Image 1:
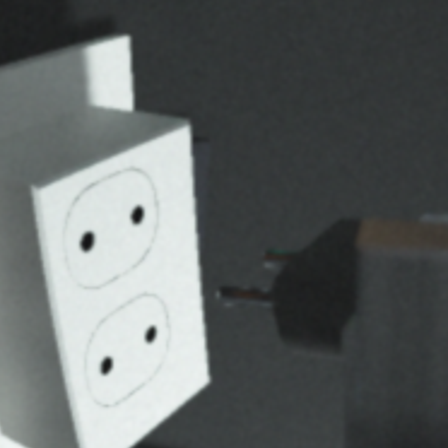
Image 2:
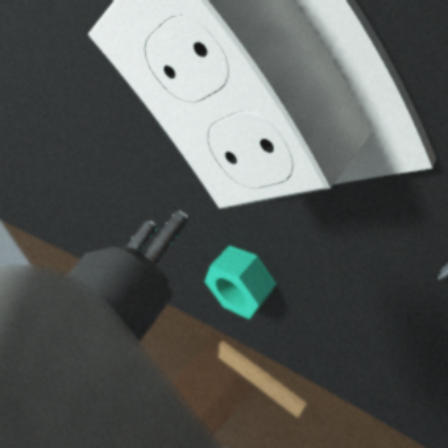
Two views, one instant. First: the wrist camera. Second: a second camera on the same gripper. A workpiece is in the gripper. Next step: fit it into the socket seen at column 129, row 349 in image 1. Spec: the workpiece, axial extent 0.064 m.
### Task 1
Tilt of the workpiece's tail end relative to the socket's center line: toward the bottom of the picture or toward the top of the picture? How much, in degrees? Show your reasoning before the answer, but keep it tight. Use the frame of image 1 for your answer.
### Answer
Tip at [245, 276]
20 mm back along its center line: [319, 282]
If it were straight, that would be at [319, 296]
The difference has a component of 12.9 px toward the top of the picture
At about 4.57 px/mm, that's 12.9 / 4.57 = 2.8 mm
Its tail end leans asin(2.8 / 20) = 8° that way, so its tip points toward the bottom of the picture
Answer: 8° up

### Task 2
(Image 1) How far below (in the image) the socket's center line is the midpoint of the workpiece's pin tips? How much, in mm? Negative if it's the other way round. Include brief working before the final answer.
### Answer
Tip at [245, 276], socket at [129, 349]
Gap along the axis ≈ 42.9 mm
Pushed straight in, it lands at [111, 238]
Its miss has a component of 100.1 px toward the top of the picture
Scale that way ≈ 3.73 px/mm
Offset = 100.1 / 3.73 = 26.8 mm
Answer: -26.8

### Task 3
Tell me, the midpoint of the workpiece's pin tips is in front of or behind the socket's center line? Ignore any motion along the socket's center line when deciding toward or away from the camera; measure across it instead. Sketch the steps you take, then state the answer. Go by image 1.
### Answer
Image 1: tip at [245, 276], socket at [129, 349]
Image 2: tip at [166, 220], socket at [184, 61]
Let g be the gap along the axis, d the offset away from image 1's camera, and s the offset downward in image 1
s ≈ -26.8 mm
In image 1 it looks 19.1 mm out along the axis: 0.79 g + 0.62 d + 0.05 s = 19.1
In image 2 it looks 34.4 mm across the axis (down is positive): -0.58 d - 0.81 s = 34.4
Solving: g = 43.0 mm, d = -21.9 mm
Answer: in front

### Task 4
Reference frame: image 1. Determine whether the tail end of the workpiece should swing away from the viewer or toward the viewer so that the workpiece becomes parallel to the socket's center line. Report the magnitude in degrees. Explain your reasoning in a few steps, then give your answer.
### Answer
If it were straight, the workpiece would be seen about 58° from end-on
It's seen about 54° from end-on
Its tail end leans 58 - 54 = 4° toward the viewer, so its tip points away from the viewer
Answer: 4° away
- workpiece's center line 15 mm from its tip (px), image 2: [136, 259]
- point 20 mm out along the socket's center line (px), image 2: [145, 87]
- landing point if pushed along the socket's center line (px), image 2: [246, 145]

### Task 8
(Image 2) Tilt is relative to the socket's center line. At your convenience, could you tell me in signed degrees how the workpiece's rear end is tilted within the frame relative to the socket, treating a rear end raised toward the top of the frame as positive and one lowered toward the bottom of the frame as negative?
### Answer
-9°

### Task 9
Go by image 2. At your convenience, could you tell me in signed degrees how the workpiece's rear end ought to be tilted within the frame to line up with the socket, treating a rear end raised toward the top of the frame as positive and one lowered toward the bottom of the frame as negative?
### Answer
+9°

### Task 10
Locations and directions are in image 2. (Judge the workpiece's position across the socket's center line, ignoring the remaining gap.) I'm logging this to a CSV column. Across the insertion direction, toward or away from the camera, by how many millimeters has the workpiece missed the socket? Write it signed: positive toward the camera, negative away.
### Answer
-3.2

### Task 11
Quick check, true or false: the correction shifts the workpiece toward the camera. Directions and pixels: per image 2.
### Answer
True
